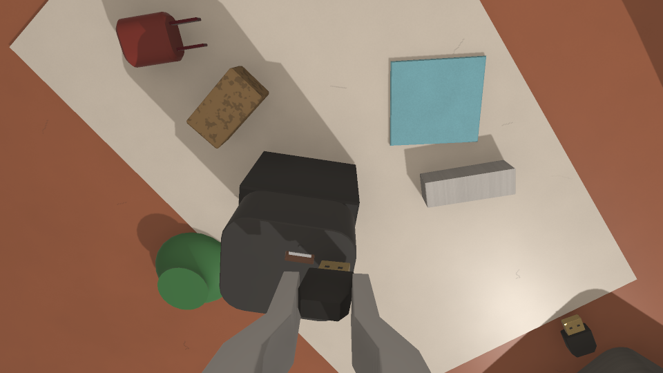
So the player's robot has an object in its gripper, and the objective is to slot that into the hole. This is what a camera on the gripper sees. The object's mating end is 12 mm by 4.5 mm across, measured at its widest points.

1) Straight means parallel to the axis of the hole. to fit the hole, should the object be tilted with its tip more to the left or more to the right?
left
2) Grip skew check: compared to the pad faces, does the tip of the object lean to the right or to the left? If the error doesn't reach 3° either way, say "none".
right
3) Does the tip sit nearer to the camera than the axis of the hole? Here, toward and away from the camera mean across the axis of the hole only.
no
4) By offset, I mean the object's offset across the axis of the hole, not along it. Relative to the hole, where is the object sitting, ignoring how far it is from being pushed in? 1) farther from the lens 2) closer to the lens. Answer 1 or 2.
1
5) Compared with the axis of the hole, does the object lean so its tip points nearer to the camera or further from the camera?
further
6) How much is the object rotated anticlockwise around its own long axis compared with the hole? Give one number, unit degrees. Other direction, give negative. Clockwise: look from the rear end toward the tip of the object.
8
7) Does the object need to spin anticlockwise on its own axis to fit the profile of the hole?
no
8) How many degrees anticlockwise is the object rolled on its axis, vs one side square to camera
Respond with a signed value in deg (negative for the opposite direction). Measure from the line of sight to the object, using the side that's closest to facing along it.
16
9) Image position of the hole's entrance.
(299, 257)
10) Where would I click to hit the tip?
(335, 266)
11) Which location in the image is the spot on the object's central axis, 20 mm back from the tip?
(327, 289)
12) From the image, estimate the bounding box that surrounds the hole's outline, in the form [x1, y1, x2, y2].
[284, 250, 314, 264]
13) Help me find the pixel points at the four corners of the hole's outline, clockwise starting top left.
(285, 250), (314, 254), (313, 264), (284, 260)
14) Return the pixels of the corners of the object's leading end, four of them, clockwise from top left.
(321, 260), (350, 262), (349, 272), (321, 269)
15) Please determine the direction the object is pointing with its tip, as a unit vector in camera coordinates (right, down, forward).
[0.17, -0.23, 0.96]
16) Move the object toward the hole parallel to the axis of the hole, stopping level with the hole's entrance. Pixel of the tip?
(335, 264)
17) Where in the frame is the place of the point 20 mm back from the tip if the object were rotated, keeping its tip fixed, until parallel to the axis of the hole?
(334, 297)
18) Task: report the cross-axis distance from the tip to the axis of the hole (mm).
15.5
